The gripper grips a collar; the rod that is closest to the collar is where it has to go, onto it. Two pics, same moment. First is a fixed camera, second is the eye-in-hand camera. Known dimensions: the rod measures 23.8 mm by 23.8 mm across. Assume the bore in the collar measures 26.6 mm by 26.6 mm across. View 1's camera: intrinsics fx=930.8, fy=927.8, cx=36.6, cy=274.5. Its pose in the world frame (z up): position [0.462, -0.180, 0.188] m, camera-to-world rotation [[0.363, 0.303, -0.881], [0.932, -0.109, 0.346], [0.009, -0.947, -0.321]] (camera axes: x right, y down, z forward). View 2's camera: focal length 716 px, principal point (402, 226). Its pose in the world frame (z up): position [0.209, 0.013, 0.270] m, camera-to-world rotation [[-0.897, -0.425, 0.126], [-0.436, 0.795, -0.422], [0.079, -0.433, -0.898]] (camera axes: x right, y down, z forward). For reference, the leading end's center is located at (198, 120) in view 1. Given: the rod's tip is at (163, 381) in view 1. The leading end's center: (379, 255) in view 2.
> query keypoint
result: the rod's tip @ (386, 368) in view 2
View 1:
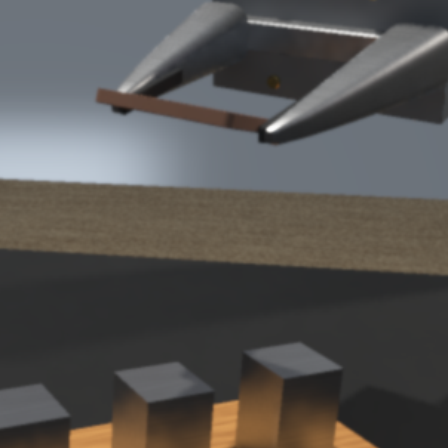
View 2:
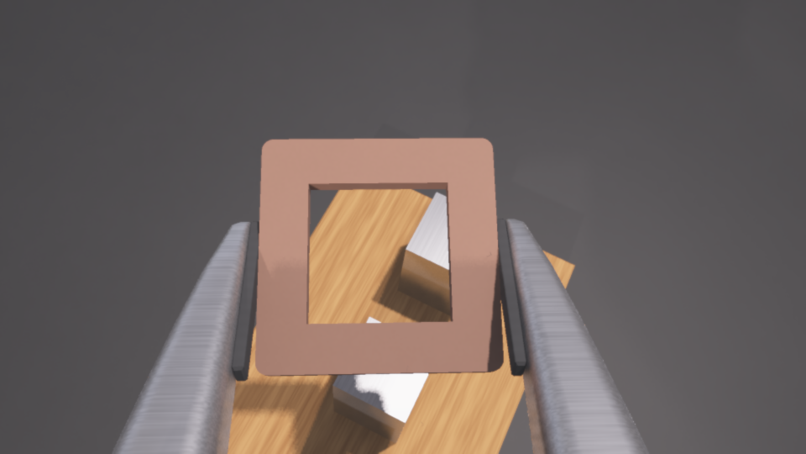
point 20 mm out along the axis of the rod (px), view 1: (166, 323)
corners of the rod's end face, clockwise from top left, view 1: (114, 372), (177, 361), (214, 390), (147, 402)
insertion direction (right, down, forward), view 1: [-0.01, 0.95, 0.32]
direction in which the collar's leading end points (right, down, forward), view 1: [-0.18, 0.96, 0.21]
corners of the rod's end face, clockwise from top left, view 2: (369, 316), (439, 351), (405, 422), (332, 385)
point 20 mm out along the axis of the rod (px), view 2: (391, 349)
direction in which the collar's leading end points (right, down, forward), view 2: [-0.03, 0.25, 0.97]
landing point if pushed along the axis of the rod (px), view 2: (365, 369)
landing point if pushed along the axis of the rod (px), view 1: (181, 386)
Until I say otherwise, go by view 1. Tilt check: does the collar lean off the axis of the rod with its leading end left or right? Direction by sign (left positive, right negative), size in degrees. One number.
9
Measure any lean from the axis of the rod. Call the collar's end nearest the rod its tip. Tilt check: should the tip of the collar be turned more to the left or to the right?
right
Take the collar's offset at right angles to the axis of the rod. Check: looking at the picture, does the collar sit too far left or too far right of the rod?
Too far right
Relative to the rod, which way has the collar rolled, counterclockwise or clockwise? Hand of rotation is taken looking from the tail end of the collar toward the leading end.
counterclockwise
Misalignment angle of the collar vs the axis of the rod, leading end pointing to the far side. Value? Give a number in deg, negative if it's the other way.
-8
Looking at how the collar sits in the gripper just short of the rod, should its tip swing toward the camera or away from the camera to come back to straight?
Its tip should swing 8° away from the camera.
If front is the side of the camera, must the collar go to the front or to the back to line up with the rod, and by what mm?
To the back, 3.2 mm.
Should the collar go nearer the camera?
No
